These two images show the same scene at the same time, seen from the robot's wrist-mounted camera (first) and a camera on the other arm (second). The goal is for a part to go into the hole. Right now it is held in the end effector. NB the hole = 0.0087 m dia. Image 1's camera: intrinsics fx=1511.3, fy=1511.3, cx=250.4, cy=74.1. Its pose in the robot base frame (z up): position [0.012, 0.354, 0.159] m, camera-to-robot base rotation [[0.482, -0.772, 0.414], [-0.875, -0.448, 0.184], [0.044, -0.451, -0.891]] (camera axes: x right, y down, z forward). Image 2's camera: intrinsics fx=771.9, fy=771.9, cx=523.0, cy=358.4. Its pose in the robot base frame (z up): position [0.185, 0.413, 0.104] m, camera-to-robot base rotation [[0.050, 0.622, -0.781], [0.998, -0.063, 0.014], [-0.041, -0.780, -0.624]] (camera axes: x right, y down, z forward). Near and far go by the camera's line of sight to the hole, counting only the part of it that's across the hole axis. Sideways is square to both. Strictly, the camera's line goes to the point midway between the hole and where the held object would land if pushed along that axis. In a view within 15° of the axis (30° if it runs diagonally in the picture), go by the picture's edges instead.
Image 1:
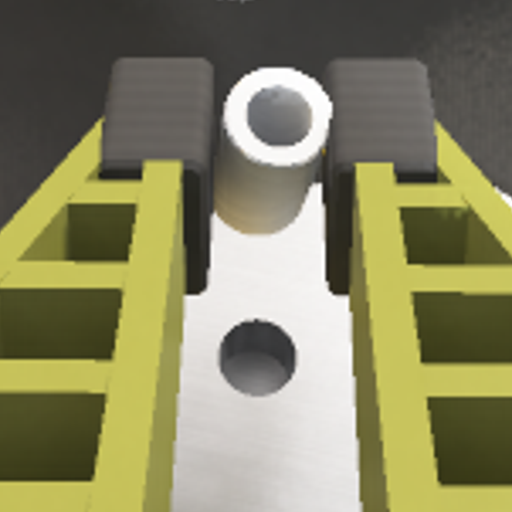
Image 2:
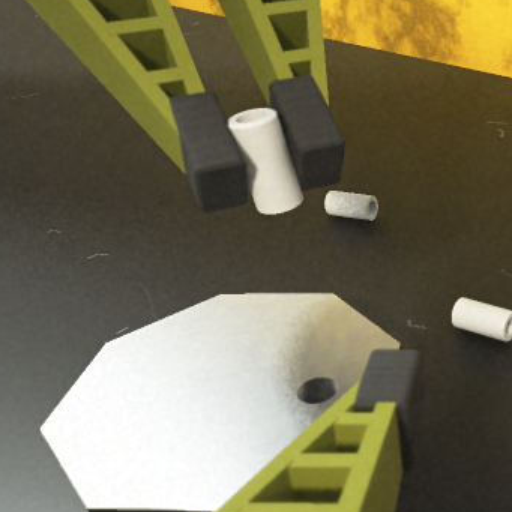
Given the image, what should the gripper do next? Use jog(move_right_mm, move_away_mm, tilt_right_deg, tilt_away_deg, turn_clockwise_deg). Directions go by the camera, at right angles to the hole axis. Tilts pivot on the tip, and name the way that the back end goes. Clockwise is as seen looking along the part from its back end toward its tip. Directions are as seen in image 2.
jog(-2.4, 1.1, 4, -1, 0)
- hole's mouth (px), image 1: (257, 357)
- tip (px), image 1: (257, 189)
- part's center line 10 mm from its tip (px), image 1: (270, 145)
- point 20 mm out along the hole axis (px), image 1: (267, 299)
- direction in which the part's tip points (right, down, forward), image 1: [-0.10, 0.42, 0.90]
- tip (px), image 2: (280, 202)
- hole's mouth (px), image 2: (317, 390)
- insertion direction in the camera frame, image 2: [0.04, 0.78, 0.62]
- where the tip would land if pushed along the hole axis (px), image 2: (329, 390)
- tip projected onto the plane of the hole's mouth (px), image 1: (238, 344)

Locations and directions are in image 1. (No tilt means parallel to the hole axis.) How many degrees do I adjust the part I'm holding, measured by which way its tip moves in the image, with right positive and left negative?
4°

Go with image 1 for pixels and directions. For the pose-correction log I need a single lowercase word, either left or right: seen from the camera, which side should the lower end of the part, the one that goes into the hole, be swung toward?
right
